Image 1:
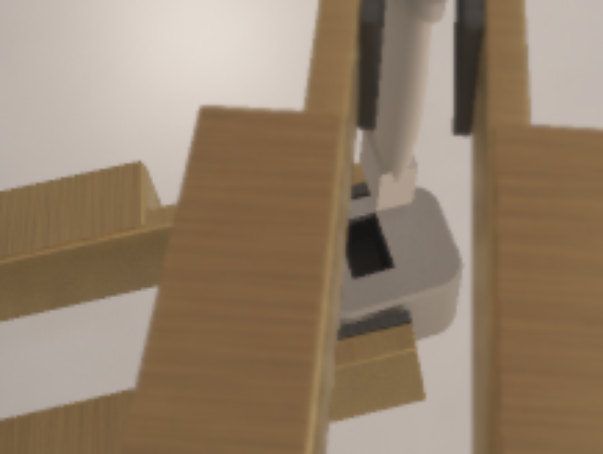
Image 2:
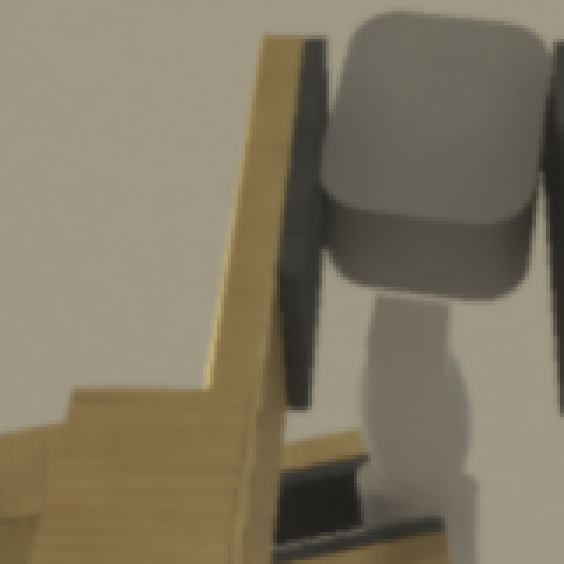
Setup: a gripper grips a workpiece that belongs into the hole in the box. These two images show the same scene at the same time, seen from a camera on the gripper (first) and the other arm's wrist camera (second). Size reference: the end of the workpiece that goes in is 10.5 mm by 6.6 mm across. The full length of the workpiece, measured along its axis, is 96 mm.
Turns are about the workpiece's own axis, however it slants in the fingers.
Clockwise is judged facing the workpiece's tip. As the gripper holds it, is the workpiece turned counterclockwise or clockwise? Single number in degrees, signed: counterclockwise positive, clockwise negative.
-21

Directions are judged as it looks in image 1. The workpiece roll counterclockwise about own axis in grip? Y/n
yes

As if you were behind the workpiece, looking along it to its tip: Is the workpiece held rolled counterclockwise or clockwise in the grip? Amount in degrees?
21 degrees counterclockwise
